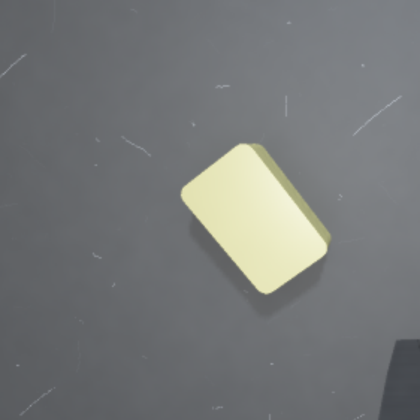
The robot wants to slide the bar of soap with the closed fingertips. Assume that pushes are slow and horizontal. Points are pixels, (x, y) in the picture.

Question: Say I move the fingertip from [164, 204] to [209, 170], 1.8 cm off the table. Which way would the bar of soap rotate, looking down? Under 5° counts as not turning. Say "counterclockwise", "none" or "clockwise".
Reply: clockwise
